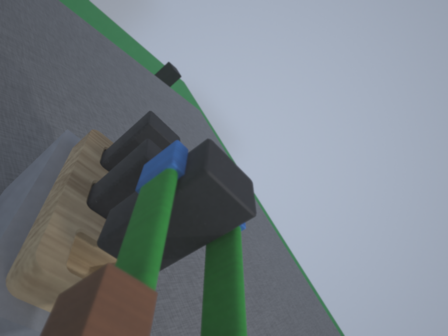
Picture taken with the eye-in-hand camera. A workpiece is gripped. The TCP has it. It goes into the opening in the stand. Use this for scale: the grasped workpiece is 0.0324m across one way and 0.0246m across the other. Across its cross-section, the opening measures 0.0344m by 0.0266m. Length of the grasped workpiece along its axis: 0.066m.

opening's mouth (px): (102, 262)
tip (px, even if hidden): (129, 243)
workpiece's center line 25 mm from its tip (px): (164, 220)
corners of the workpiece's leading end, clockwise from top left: (111, 210), (155, 241), (147, 278), (96, 245)
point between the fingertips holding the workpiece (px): (196, 184)
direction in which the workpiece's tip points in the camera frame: [-0.77, 0.52, 0.37]
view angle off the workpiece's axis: 47°
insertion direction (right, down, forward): [-0.77, 0.60, 0.23]
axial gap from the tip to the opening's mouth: 20.2 mm
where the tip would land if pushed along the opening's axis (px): (101, 265)
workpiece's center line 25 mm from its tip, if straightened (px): (165, 215)
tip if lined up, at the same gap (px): (129, 241)

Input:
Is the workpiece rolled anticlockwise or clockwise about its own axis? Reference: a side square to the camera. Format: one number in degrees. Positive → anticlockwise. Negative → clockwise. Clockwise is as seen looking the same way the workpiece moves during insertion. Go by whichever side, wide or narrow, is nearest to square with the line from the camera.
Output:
31

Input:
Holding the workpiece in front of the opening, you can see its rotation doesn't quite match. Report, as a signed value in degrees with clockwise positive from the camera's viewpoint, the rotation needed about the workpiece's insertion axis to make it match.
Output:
-3 degrees

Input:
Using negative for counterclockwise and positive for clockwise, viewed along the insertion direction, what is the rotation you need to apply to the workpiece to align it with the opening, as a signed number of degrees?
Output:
-3°

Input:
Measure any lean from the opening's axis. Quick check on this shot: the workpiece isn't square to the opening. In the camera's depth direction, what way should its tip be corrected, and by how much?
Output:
Toward the camera, 9°

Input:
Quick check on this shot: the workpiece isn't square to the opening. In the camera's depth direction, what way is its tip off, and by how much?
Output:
Away from the camera, 9°

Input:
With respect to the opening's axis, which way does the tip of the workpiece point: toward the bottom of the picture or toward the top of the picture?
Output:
up

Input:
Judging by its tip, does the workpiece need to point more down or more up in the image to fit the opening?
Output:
down

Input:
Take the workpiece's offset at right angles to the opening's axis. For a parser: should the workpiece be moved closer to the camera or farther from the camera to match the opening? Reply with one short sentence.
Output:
It should be moved farther from the camera.
